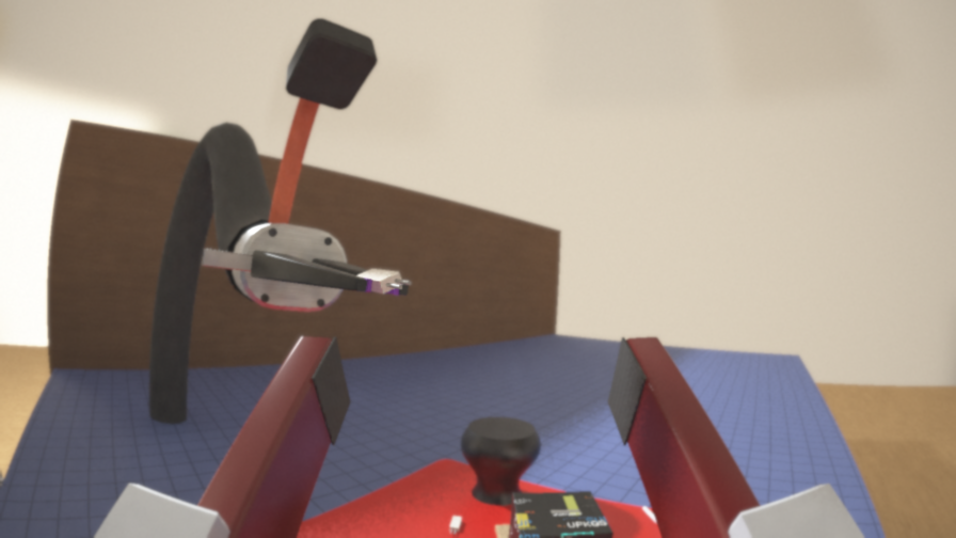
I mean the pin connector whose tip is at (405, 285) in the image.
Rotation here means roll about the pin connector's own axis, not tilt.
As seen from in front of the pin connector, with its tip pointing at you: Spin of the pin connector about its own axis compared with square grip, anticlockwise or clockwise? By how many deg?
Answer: anticlockwise, 27°
